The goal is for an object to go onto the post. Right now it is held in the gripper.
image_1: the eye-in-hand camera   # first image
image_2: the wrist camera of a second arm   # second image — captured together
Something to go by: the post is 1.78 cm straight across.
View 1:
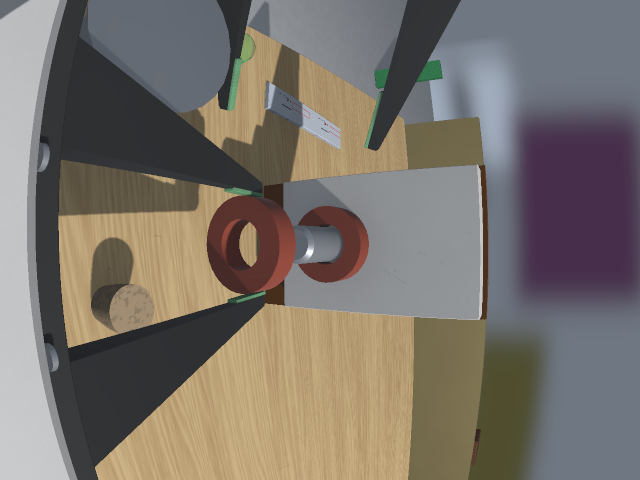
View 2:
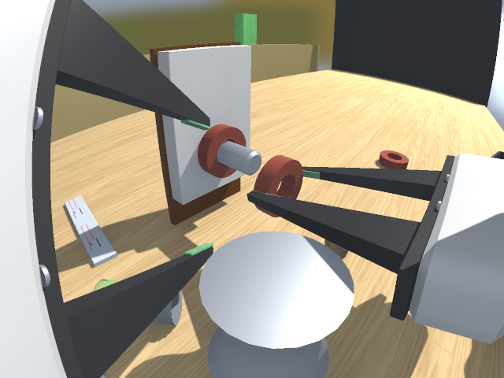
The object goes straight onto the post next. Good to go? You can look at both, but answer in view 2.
Not yet. Move the object 0.72 cm toward the top of the picture and 0.44 cm toward the viewer. Then guide it straight on.
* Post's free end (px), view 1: (295, 244)
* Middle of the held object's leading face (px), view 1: (257, 244)
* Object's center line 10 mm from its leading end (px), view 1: (241, 244)
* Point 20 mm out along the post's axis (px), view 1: (267, 244)
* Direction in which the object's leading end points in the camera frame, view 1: [0.51, -0.03, 0.86]
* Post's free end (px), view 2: (255, 164)
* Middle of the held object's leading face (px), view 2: (272, 183)
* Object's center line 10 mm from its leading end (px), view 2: (284, 188)
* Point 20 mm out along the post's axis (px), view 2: (277, 173)
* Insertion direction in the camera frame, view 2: [-0.73, -0.36, 0.58]
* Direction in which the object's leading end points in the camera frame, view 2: [-0.74, -0.35, 0.57]
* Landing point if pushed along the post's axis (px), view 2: (254, 175)
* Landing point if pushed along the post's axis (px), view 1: (280, 243)
